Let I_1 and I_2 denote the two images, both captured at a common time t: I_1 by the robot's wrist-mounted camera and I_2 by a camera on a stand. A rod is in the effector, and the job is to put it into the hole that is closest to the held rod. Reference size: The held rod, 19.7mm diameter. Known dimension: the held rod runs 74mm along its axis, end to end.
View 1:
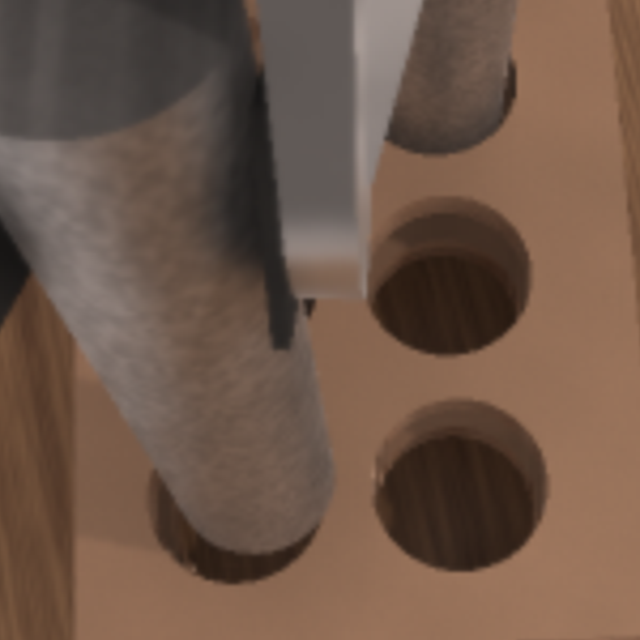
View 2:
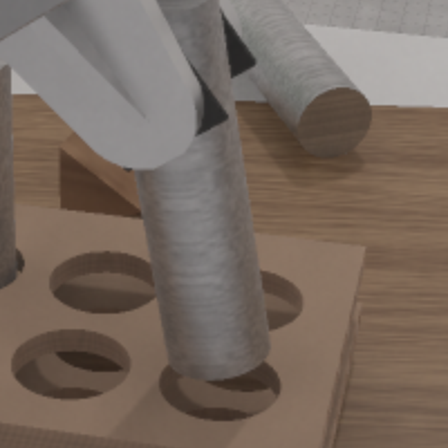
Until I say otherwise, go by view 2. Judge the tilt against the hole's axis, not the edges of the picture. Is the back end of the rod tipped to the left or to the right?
left
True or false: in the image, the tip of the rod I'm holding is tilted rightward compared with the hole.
True
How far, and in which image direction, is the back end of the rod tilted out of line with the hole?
9.4° to the left
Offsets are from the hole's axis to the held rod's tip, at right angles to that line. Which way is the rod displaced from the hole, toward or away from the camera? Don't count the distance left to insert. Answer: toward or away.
away
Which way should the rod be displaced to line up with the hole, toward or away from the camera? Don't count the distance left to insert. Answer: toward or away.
toward
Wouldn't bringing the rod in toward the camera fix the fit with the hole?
Yes
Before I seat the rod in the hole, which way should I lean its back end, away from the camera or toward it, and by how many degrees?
Toward the camera, by 1.8 degrees.
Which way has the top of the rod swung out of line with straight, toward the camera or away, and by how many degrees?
Away from the camera, 1.8°
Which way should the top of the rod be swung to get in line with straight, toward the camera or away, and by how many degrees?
Toward the camera, 1.8°
